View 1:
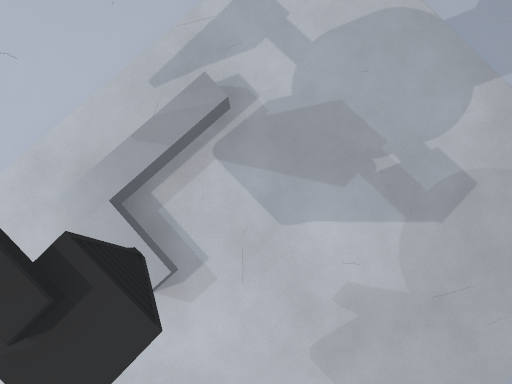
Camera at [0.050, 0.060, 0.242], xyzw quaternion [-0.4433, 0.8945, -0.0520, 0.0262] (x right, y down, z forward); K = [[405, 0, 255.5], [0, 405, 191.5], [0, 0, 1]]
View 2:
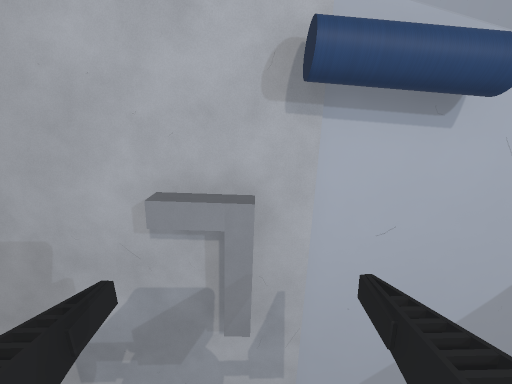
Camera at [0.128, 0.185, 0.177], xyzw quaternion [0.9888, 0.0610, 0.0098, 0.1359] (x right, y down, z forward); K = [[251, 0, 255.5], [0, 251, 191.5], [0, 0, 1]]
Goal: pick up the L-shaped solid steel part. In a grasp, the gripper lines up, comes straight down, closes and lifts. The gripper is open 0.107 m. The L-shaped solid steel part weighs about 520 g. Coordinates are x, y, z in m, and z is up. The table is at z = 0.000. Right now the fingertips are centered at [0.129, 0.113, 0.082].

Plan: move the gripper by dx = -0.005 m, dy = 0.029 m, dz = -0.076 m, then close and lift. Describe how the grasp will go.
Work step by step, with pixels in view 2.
Open fingertips: [165, 185] and [318, 181]
Their height above the table: 0.006 m
Way in: a finger hits the L-shaped solid steel part at [146, 200].
Answer: A finger hits the L-shaped solid steel part on the way in.

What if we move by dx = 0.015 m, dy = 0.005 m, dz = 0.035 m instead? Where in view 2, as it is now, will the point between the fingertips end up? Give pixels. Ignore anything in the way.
[279, 351]

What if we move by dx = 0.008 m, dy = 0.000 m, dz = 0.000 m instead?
[254, 290]

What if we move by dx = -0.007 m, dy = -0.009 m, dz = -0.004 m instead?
[220, 298]

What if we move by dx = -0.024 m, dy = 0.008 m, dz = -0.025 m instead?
[196, 240]
